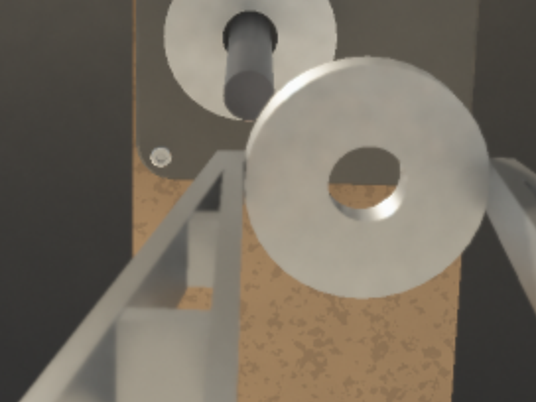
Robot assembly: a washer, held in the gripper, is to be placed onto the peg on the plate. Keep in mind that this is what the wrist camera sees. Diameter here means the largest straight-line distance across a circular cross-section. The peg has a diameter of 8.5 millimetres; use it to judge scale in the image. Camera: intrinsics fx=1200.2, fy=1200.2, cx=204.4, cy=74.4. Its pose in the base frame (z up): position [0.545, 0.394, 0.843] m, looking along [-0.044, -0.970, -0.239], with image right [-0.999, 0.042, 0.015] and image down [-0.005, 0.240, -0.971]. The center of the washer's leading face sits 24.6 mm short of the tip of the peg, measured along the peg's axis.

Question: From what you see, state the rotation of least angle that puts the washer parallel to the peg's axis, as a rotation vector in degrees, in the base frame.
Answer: [0, 0, -4]
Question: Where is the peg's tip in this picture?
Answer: (248, 95)
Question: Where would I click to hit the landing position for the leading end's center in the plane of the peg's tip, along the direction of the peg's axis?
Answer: (349, 125)
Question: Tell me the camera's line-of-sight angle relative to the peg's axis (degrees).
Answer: 15 degrees
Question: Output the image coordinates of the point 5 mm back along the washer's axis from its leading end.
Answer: (367, 184)
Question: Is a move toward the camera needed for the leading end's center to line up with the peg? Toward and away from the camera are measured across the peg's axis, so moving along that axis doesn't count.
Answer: Yes
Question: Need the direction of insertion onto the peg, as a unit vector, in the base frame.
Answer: [-0.08, -1.00, 0.00]
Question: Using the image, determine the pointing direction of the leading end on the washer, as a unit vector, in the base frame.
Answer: [-0.02, -1.00, 0.00]
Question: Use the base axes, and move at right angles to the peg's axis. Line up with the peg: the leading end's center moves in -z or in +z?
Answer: +z
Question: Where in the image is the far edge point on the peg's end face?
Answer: (252, 120)
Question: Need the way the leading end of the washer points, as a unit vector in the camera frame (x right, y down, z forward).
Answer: [-0.02, -0.24, 0.97]
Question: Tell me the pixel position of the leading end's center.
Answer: (362, 172)
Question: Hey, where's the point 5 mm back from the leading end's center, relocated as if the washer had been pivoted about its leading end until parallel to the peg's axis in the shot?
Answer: (365, 184)
